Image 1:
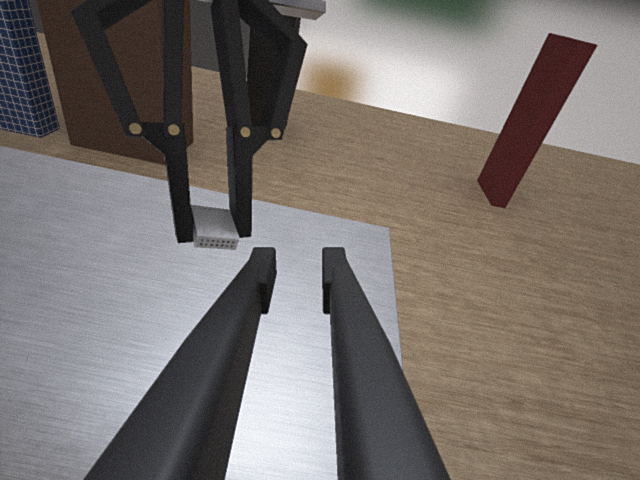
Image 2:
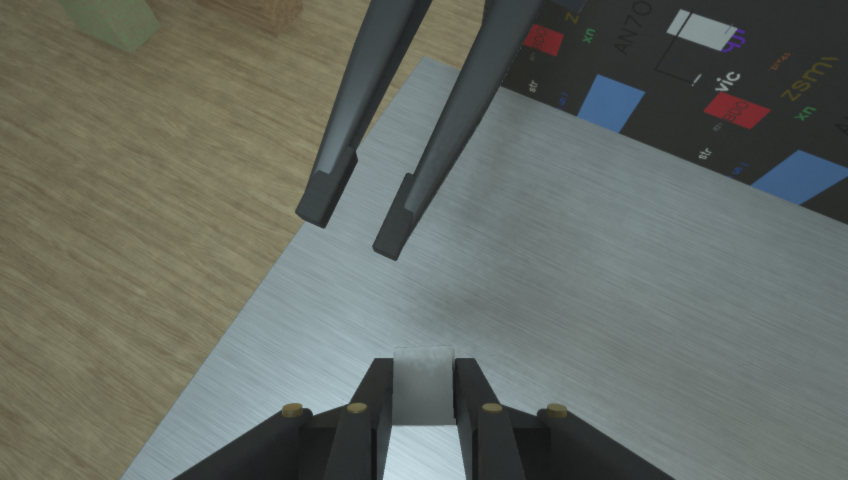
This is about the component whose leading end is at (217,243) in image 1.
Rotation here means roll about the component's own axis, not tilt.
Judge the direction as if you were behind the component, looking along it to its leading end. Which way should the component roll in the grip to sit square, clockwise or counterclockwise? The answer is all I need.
Clockwise
